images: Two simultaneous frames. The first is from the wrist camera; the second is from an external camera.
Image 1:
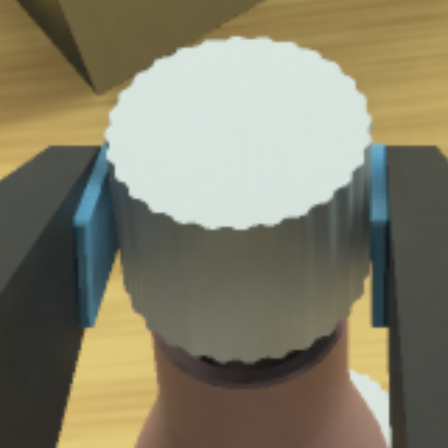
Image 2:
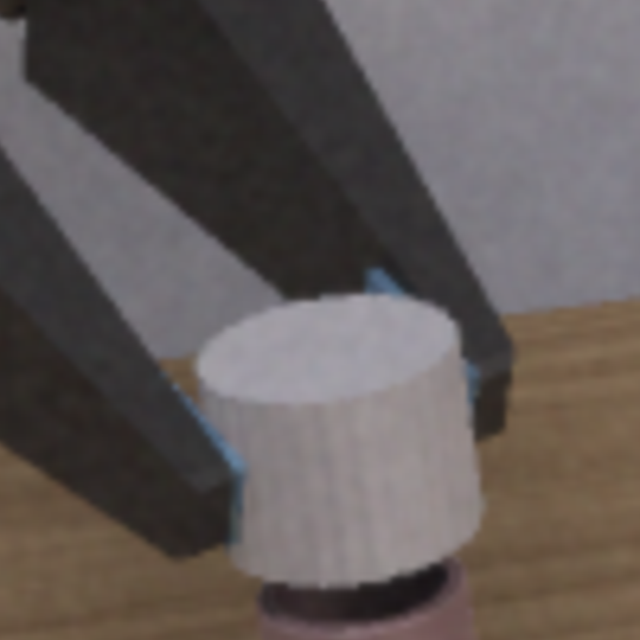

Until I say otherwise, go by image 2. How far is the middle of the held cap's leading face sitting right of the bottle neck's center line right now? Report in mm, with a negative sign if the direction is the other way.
0.2

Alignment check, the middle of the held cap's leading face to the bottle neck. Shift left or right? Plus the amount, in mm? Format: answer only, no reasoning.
0.2 mm left

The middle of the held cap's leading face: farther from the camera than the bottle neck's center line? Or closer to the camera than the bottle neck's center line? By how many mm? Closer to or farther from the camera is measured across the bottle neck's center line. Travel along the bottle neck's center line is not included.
0.4 mm closer
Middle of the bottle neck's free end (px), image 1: (249, 302)
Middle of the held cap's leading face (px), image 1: (247, 258)
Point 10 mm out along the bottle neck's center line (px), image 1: (245, 240)
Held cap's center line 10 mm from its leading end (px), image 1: (243, 195)
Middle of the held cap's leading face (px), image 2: (353, 528)
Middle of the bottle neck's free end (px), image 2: (360, 585)
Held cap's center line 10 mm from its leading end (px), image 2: (340, 438)
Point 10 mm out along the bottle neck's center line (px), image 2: (347, 496)
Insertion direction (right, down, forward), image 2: [0.14, 0.89, 0.43]
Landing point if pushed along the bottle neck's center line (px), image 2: (362, 586)
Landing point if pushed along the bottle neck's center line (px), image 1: (249, 298)

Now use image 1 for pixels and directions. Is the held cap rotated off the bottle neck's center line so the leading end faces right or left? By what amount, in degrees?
0 deg

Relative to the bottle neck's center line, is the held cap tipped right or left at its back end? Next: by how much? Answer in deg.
0 deg
